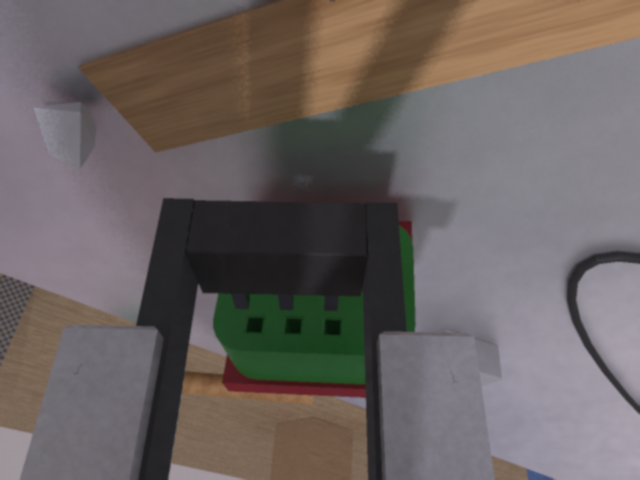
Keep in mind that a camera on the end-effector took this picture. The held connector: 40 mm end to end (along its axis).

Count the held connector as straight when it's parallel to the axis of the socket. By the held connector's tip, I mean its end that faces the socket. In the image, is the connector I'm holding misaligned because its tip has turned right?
No
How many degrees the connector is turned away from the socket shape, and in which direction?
3° counterclockwise
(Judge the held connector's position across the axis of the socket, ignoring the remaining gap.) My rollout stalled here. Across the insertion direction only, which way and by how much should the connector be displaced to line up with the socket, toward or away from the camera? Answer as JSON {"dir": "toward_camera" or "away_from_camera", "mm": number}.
{"dir": "away_from_camera", "mm": 2.1}
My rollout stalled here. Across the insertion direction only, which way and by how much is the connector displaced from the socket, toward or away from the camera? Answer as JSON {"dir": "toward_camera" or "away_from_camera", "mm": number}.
{"dir": "toward_camera", "mm": 2.1}
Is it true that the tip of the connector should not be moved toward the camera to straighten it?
No
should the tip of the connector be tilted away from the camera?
no
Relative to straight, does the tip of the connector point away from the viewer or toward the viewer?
away
